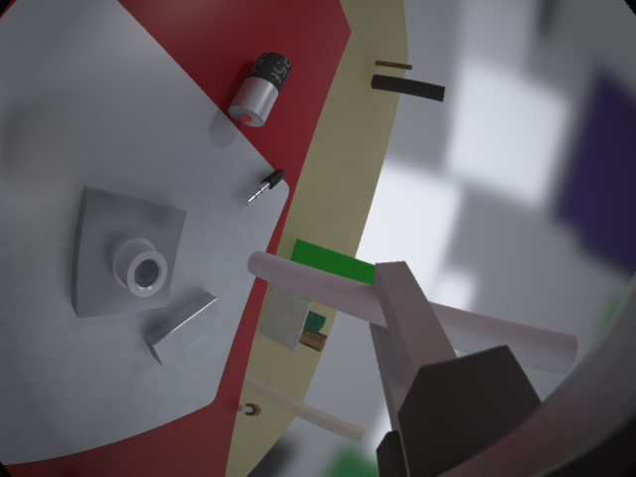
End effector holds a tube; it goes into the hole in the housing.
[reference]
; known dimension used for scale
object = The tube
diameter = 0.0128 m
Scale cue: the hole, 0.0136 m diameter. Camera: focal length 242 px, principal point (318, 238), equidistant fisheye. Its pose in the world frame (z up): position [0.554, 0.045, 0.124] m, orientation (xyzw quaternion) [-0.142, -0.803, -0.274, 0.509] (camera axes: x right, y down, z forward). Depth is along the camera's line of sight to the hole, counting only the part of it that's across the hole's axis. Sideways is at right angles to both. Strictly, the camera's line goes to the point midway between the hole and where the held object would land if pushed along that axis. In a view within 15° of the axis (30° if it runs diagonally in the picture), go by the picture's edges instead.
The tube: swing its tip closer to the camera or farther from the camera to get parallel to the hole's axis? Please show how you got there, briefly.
If it were straight, the tube would be seen about 59° from end-on
It's seen about 42° from end-on
Its back end leans 59 - 42 = 17° closer to the camera, so its tip points farther from the camera
Final answer: closer

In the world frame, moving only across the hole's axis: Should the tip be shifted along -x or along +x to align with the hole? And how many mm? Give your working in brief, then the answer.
Move down in the image ≈ 31.3 mm, along [0.85, 0.52, 0.00]
Move farther from the camera ≈ -33.7 mm, along [-0.52, 0.85, 0.00]
x: 31.3 × 0.85 + -33.7 × -0.52 = 44.1 mm
Final answer: 44.1 mm +x

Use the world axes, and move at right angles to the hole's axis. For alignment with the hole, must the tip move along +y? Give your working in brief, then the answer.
Move down in the image ≈ 31.3 mm, along [0.85, 0.52, 0.00]
Move farther from the camera ≈ -33.7 mm, along [-0.52, 0.85, 0.00]
y: 31.3 × 0.52 + -33.7 × 0.85 = -12.4 mm
Final answer: no

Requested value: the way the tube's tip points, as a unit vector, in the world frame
[-0.17, 0.24, -0.95]

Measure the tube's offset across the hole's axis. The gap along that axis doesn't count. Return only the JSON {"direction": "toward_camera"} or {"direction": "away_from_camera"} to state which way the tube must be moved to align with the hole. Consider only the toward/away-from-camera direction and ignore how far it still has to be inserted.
{"direction": "toward_camera"}

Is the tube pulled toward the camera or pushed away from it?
pushed

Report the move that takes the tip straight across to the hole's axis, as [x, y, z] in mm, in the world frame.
[44.3, -12.3, 0.0]

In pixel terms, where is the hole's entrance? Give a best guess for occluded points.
(148, 274)

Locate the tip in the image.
(257, 263)

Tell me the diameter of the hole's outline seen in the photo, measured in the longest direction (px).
29

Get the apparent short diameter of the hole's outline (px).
23

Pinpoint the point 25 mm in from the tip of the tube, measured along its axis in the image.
(293, 276)

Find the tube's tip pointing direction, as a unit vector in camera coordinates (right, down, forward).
[-0.79, -0.17, 0.59]

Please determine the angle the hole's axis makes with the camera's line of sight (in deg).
38

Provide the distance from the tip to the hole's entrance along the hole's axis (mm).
29.6

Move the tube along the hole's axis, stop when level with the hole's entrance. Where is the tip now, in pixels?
(217, 244)

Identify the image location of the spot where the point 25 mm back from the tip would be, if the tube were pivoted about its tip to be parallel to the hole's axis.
(300, 281)

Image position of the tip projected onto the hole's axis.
(185, 304)
